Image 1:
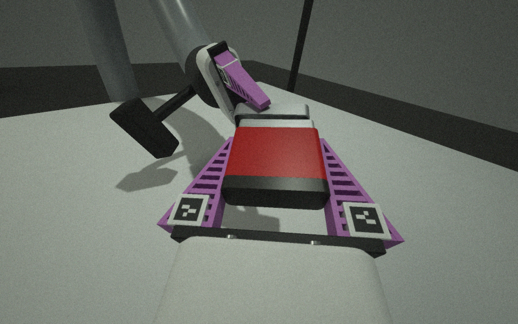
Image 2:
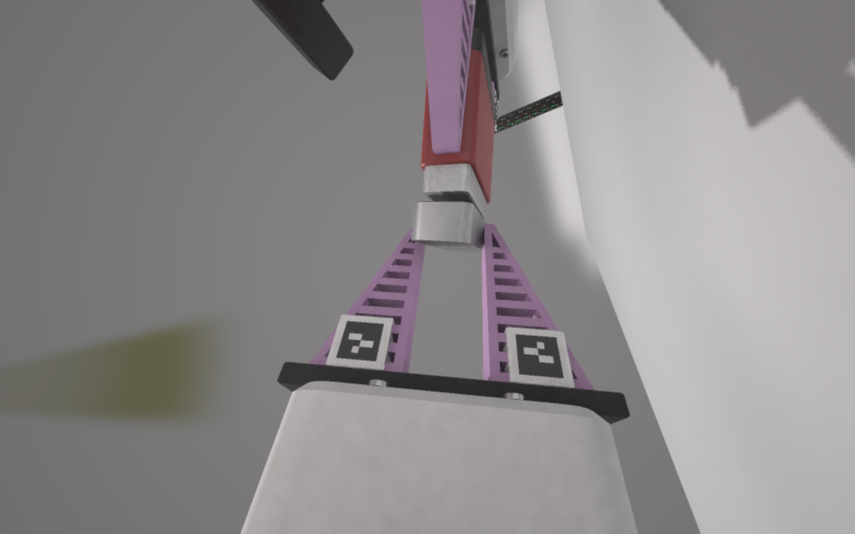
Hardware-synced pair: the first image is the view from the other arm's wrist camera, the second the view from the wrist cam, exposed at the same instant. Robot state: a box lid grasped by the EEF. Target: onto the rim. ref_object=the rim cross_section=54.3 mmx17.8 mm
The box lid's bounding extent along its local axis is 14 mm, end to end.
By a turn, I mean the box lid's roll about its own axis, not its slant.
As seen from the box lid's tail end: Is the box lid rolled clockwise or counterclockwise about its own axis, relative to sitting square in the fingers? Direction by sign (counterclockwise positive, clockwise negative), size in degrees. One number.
13
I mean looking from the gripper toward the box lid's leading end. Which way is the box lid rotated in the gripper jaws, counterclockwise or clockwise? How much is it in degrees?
counterclockwise, 13°
